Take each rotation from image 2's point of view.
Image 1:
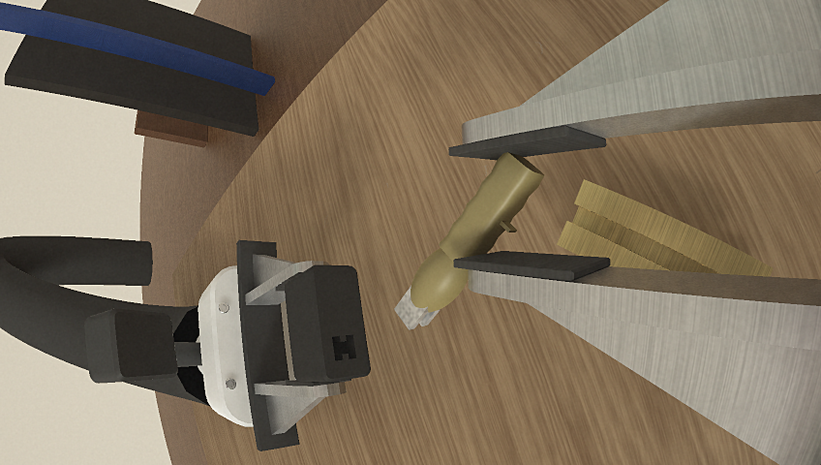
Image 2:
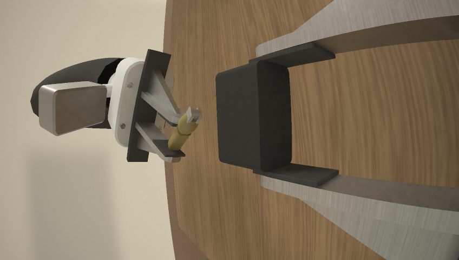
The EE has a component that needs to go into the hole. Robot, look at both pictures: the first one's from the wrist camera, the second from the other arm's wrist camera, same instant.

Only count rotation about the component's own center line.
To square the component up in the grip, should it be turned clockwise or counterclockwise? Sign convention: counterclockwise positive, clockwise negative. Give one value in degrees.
-7
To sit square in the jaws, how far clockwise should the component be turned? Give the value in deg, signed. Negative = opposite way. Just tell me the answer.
7
